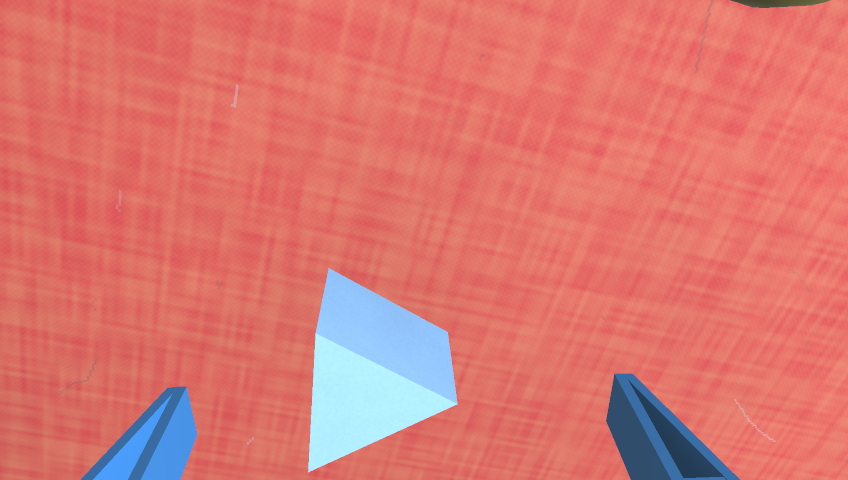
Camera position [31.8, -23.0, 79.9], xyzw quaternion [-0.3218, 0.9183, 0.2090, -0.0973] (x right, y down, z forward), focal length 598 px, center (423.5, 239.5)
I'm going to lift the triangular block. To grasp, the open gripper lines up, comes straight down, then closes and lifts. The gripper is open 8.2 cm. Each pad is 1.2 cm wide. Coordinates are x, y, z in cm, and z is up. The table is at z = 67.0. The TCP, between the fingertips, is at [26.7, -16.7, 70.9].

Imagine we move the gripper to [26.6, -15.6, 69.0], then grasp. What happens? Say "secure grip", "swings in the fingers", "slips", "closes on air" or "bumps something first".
secure grip
